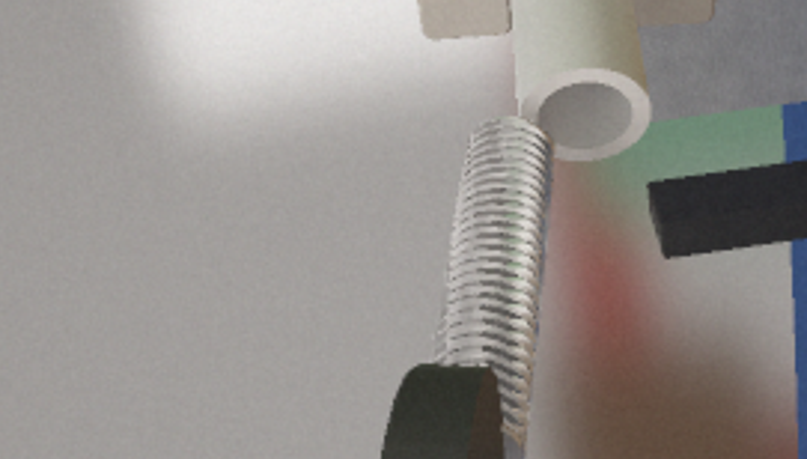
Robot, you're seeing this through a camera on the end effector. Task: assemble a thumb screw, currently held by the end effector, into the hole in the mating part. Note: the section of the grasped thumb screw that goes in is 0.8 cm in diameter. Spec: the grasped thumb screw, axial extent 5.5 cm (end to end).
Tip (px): (511, 147)
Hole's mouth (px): (585, 116)
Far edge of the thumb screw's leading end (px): (514, 179)
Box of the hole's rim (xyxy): [537, 82, 632, 149]
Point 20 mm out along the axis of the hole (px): (605, 297)
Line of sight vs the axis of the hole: 45.8°
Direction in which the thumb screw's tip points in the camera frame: [0.10, -0.76, 0.64]
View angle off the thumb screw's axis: 41.2°
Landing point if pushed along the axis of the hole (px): (510, 126)
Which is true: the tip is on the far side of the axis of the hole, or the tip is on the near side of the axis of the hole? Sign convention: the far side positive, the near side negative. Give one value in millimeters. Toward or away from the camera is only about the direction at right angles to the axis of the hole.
0.4
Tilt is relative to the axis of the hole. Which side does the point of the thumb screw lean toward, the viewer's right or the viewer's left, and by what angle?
The viewer's right, 6.9°
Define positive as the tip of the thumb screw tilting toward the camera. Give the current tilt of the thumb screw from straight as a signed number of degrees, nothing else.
-6.6
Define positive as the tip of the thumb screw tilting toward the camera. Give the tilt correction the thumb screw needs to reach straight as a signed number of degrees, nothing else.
6.6
